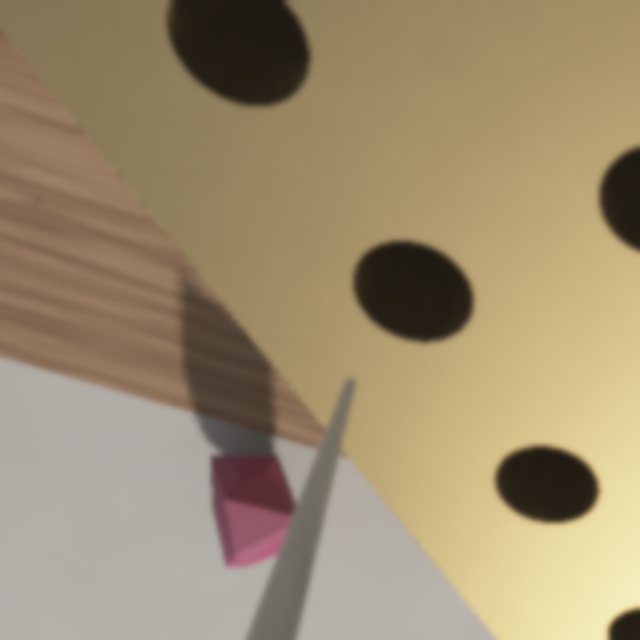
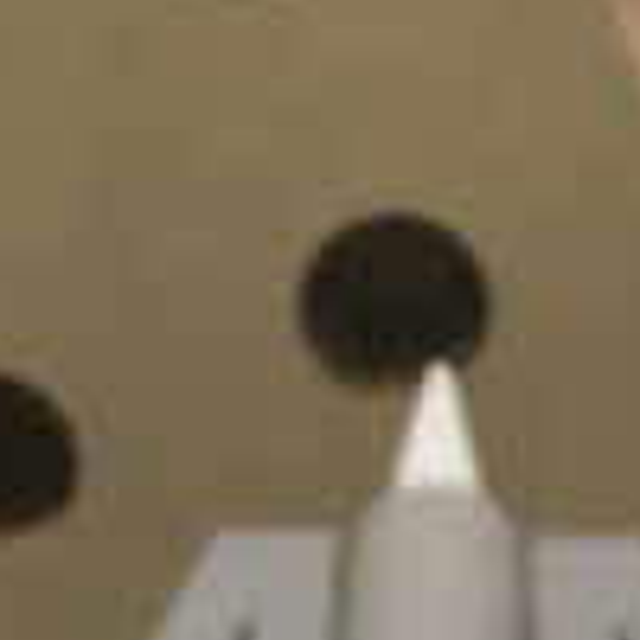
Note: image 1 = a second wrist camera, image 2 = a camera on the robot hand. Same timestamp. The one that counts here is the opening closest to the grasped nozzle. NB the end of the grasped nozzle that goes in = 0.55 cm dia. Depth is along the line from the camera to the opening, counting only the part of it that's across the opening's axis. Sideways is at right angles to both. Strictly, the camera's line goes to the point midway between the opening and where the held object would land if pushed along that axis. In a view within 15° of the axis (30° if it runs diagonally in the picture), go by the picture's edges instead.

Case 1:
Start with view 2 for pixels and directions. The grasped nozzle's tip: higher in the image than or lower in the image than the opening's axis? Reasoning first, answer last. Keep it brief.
Tip at (439, 375), opening at (393, 309)
Gap along the axis ≈ 17.3 mm
Pushed straight in, it lands at (440, 333)
Its miss has a component of 23.5 px toward the bottom of the picture
Scale that way ≈ 14.85 px/mm
Offset = 23.5 / 14.85 = 1.6 mm
=> Lower
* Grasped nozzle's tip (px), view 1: (350, 381)
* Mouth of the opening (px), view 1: (413, 293)
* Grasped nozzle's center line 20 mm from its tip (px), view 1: (309, 518)
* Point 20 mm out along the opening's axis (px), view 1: (380, 410)
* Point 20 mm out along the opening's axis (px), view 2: (388, 355)
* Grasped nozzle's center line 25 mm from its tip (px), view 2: (437, 448)
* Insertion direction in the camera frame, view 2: [0.12, -0.24, 0.96]
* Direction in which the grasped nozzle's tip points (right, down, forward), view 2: [0.12, -0.24, 0.96]
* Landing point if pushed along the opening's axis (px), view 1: (381, 280)
